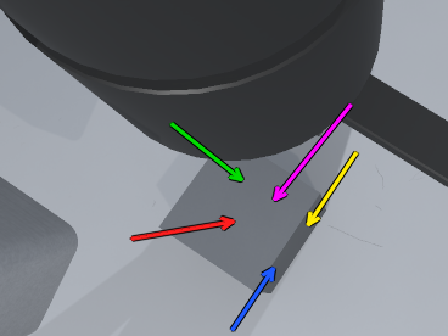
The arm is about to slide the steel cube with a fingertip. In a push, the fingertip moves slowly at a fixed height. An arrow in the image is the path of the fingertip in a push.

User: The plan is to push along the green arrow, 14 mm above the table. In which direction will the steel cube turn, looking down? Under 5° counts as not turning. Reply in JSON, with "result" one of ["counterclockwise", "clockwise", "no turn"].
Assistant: {"result": "clockwise"}
